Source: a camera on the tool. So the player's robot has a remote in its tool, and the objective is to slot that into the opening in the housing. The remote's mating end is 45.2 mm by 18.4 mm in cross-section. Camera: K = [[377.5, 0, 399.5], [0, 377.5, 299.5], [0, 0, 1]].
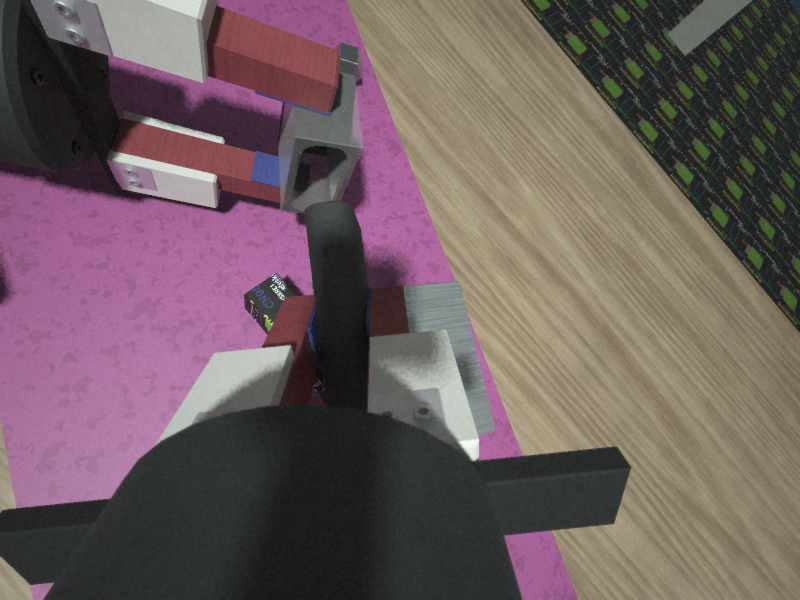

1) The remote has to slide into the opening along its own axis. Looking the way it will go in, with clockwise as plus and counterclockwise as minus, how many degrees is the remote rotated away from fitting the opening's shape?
-24°
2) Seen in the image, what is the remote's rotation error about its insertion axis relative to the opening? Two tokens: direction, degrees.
anticlockwise 24
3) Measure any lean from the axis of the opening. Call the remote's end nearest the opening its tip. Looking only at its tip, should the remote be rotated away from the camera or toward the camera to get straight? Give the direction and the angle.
Away from the camera, 11°
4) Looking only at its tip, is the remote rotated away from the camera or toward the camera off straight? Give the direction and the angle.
Toward the camera, 11°
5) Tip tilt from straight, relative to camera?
11° toward the camera.
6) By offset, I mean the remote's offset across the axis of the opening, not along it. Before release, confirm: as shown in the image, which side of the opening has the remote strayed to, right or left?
Right
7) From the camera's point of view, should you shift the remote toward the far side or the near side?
The far side
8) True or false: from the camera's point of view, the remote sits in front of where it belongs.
True
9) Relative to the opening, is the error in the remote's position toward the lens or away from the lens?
Toward the lens
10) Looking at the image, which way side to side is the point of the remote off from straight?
Left
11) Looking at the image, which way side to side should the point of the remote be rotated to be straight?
Right
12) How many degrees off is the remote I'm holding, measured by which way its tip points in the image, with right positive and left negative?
-2°
